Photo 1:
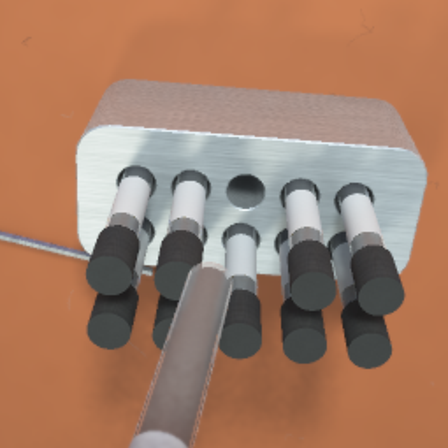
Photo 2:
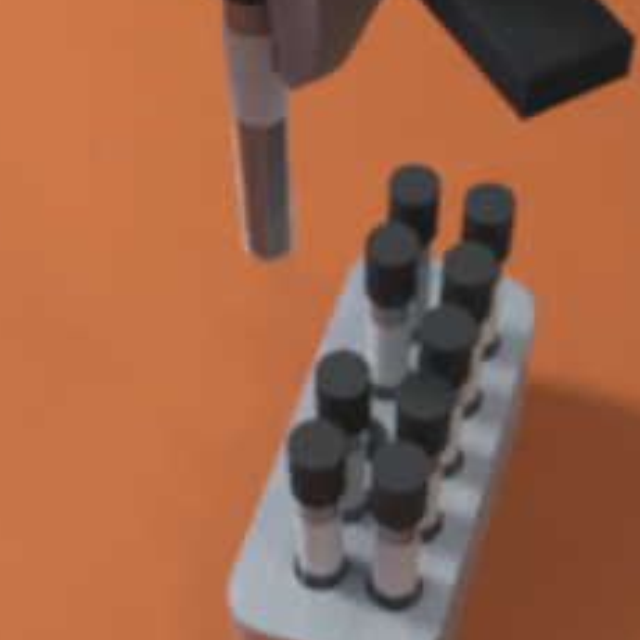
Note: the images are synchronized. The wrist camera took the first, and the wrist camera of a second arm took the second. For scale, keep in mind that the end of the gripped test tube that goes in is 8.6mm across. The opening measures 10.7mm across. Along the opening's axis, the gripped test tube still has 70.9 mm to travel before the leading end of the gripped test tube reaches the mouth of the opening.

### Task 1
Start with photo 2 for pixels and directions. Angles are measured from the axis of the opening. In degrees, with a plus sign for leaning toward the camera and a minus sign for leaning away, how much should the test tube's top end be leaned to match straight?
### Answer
-7°
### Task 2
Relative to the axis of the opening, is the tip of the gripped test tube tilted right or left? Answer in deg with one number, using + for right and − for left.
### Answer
0
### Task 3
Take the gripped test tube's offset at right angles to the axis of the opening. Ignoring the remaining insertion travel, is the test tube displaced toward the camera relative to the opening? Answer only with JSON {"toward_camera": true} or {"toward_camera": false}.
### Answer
{"toward_camera": true}
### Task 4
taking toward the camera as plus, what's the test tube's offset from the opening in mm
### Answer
+2.2 mm
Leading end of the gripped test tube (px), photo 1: (210, 279)
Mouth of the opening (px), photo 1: (245, 192)
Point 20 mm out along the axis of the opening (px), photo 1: (245, 226)
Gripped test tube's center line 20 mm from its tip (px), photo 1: (190, 347)
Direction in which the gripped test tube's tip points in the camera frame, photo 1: [0.15, -0.52, 0.84]
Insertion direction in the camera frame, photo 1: [0.03, -0.49, 0.87]
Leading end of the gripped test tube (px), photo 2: (269, 245)
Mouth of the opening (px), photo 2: (366, 438)
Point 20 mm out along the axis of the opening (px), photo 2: (367, 388)
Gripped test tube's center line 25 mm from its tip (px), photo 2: (264, 167)
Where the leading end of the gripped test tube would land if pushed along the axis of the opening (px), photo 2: (284, 450)
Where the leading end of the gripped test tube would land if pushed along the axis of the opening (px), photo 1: (221, 138)
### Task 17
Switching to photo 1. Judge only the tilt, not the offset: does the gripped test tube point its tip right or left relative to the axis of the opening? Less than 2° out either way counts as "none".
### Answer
Right
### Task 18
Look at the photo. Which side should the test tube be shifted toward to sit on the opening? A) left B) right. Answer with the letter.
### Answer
B
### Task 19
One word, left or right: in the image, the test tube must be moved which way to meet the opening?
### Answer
right
